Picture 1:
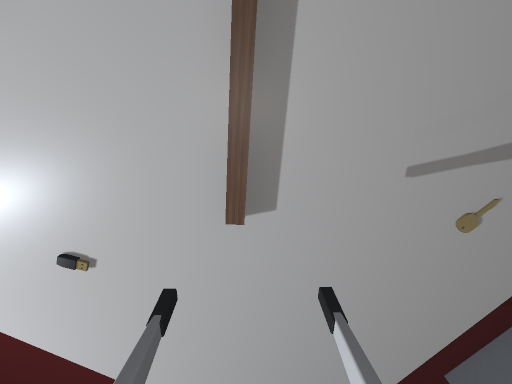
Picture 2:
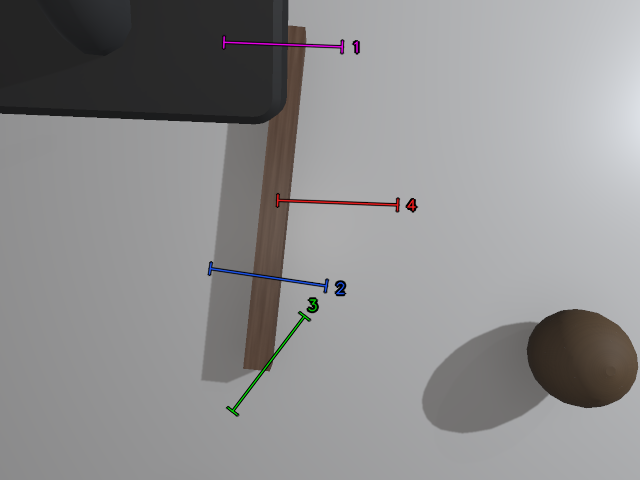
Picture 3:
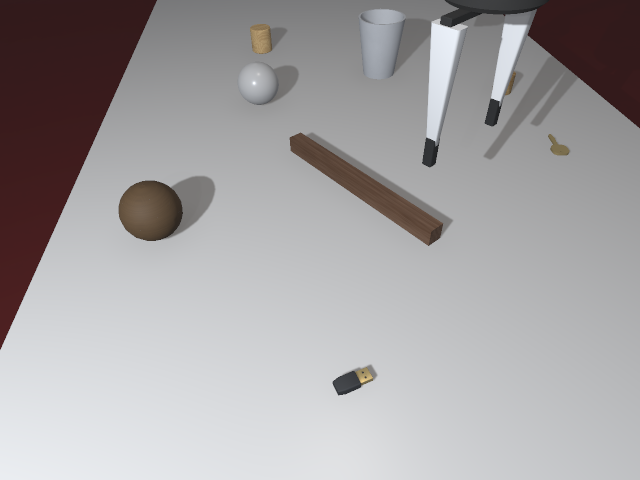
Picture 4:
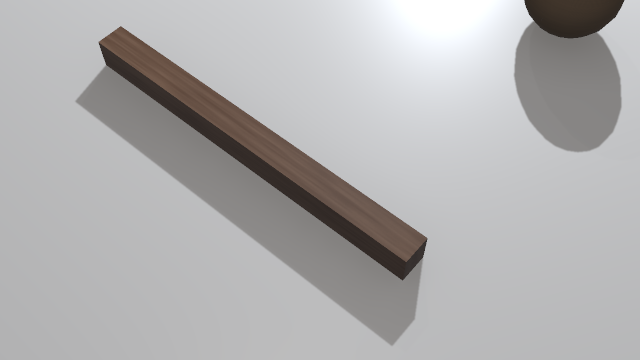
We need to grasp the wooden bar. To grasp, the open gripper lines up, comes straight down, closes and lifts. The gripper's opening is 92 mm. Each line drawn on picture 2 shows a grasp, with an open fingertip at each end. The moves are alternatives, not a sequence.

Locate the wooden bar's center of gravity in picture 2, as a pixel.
[275, 199]

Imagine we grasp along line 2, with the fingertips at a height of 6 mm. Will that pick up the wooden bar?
Yes.

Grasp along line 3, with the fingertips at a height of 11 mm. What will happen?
It slips out as the fingers close.

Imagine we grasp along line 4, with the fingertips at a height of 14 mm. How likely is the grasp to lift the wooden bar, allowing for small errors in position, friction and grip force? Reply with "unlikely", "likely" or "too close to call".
unlikely
